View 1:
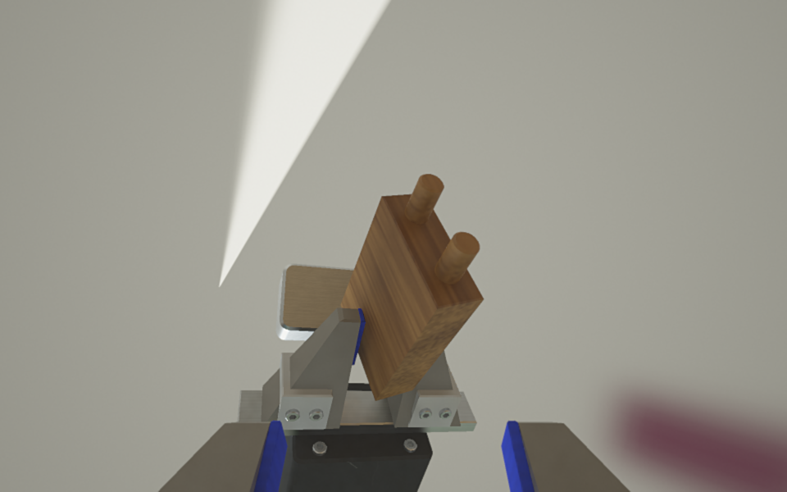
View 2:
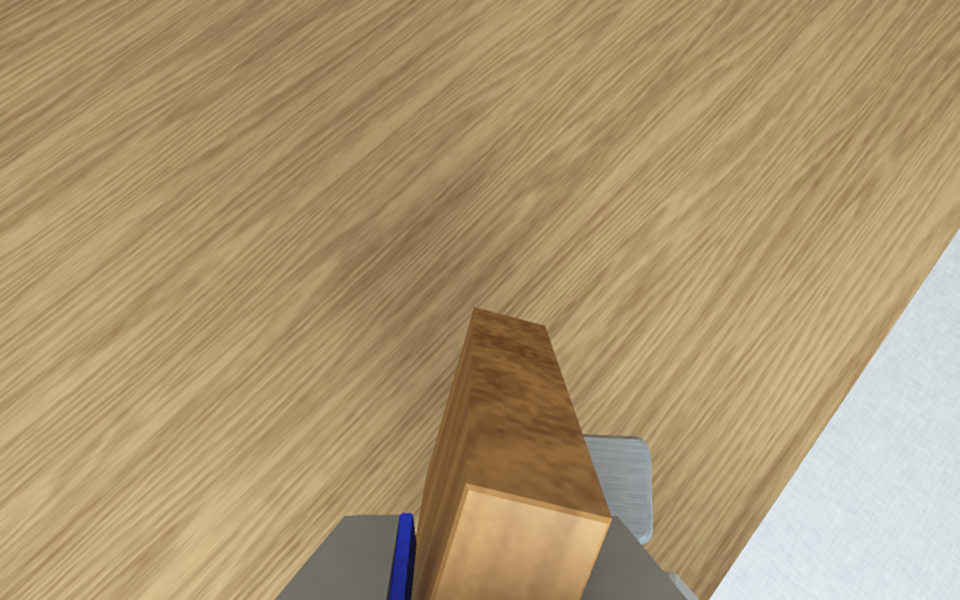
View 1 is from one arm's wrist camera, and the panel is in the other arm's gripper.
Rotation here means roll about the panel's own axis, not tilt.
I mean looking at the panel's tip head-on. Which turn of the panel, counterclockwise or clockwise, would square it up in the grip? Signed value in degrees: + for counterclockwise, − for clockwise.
-15

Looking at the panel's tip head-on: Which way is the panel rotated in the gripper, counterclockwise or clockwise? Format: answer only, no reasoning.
counterclockwise
